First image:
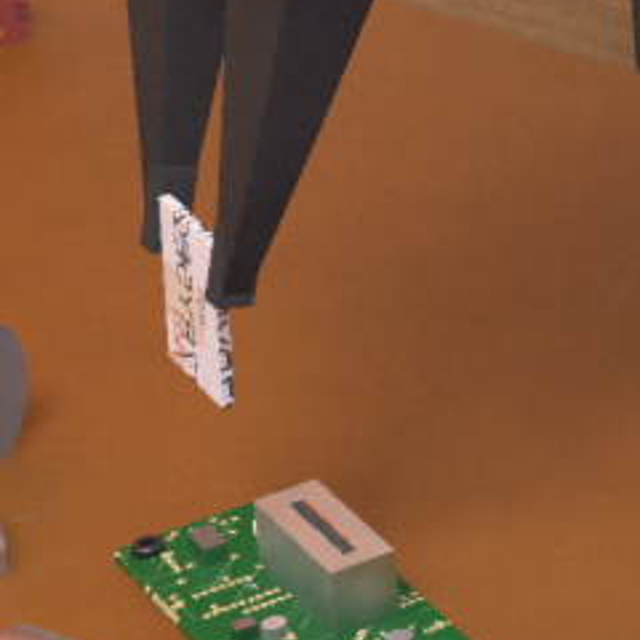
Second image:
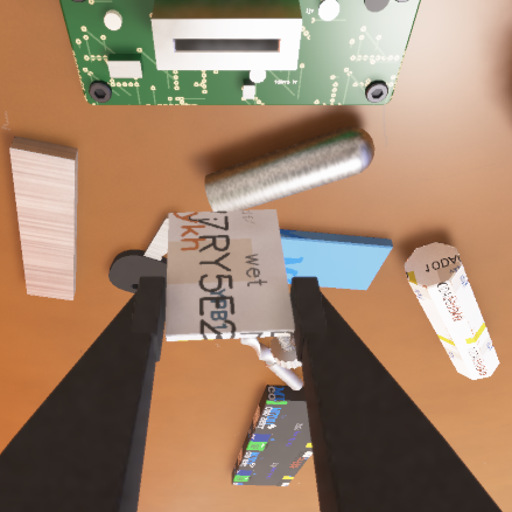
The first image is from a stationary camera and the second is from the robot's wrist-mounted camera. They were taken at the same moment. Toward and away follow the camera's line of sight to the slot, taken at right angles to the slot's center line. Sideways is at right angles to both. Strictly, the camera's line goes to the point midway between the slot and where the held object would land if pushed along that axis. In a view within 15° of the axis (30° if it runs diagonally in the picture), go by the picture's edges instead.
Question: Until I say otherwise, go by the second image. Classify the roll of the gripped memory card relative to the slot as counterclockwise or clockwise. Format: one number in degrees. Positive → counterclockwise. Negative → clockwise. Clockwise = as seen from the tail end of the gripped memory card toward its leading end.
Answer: 0
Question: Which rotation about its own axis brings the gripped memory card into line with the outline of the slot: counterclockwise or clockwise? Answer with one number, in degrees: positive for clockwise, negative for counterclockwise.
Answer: 0
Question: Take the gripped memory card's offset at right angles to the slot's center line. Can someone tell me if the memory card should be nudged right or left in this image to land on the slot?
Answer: It should be nudged right.
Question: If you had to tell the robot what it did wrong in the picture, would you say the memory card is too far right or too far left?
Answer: I'd say it's too far left.
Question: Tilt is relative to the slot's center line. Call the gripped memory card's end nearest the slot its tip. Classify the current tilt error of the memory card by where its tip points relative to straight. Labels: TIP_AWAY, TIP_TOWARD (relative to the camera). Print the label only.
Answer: TIP_AWAY
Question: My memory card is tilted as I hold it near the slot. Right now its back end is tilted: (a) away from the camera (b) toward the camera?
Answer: b
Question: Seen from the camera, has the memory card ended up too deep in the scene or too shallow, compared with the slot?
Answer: Too deep
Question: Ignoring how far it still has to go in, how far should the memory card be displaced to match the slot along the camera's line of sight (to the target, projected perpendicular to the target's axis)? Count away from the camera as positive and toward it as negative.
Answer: -19.2 mm
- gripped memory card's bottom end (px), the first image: (201, 380)
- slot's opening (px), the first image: (322, 524)
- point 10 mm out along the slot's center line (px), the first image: (317, 477)
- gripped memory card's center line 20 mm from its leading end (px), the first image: (195, 280)
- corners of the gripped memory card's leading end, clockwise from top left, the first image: (169, 355), (180, 352), (234, 406), (222, 409)
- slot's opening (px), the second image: (226, 45)
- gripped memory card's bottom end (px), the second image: (222, 213)
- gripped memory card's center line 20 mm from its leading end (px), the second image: (227, 284)
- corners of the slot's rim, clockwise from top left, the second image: (174, 40), (279, 40), (278, 51), (175, 51)
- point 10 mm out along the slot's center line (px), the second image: (226, 69)
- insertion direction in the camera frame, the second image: [0.00, -0.81, 0.59]
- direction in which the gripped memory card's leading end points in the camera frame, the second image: [-0.05, -0.79, 0.61]
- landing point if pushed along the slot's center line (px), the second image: (223, 115)
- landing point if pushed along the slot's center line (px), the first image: (220, 558)
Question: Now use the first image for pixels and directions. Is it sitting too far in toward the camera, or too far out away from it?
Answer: Too far in toward the camera
